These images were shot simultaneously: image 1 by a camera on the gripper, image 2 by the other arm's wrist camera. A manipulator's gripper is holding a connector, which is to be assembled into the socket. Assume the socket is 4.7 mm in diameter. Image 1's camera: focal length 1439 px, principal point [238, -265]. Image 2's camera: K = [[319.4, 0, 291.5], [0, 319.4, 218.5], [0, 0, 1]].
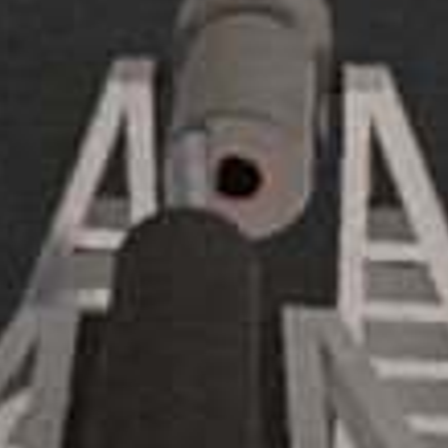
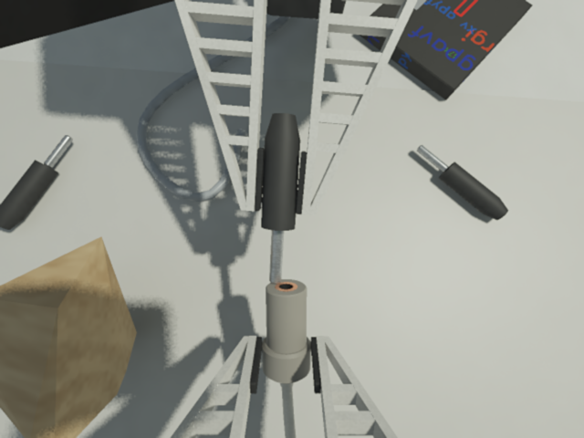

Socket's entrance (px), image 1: [236, 178]
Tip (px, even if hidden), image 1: [194, 148]
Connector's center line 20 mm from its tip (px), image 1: [184, 286]
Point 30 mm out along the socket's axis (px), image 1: [205, 429]
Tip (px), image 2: [275, 282]
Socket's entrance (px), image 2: [286, 286]
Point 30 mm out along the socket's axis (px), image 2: [285, 191]
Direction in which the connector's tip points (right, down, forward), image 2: [-0.06, 0.99, 0.16]
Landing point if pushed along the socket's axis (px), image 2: [275, 282]
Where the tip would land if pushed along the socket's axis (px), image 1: [194, 147]
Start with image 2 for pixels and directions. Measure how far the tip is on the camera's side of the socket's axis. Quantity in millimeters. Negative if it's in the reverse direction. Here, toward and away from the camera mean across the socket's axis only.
-3.0
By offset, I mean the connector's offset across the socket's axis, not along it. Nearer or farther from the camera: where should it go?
nearer
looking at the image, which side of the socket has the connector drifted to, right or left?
left
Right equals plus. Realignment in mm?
3.5 mm
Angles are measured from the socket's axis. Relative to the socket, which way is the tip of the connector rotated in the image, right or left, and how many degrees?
Left, 4 degrees
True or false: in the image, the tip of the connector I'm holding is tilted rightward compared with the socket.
False
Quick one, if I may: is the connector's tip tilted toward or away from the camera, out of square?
Toward
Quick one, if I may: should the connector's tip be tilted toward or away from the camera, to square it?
Away
